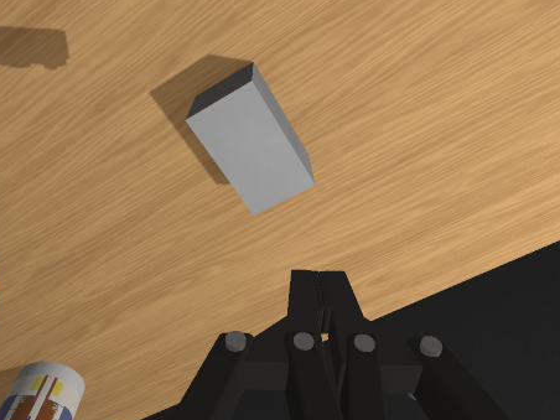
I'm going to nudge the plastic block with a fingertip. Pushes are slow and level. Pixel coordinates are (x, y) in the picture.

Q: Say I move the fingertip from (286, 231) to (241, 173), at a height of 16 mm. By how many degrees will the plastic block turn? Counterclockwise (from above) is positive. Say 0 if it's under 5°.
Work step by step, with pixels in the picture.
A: In the picture, it goes mostly up.
The center of mass is at (253, 139).
The push's line passes left of the center of mass.
Pushing up, left of the center of mass, turns it clockwise.
Answer: -21
